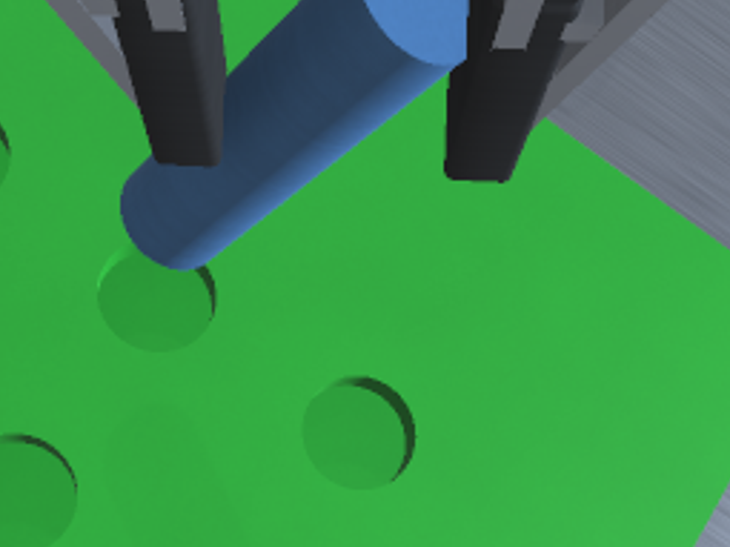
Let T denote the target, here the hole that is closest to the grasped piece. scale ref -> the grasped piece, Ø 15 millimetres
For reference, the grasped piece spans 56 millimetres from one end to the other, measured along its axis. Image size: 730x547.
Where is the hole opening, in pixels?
(157,294)

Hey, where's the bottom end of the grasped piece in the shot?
(172,216)

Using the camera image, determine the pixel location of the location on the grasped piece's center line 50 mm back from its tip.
(387,22)

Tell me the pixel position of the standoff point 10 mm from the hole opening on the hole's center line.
(162,273)

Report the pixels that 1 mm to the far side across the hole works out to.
6.1

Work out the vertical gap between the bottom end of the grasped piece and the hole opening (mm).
32 mm

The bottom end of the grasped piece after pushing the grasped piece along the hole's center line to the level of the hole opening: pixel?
(154,293)

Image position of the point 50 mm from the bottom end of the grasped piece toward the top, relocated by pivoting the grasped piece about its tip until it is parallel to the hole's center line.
(219,14)

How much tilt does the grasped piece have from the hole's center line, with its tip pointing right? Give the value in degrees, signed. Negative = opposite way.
-19.0

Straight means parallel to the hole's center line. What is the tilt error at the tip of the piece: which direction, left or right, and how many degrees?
Left, 19.0°

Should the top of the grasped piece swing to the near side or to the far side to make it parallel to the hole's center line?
Near side

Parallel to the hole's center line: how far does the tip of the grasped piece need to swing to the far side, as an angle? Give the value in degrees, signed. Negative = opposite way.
7.7

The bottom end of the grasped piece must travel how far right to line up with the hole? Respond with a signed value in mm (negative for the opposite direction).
0
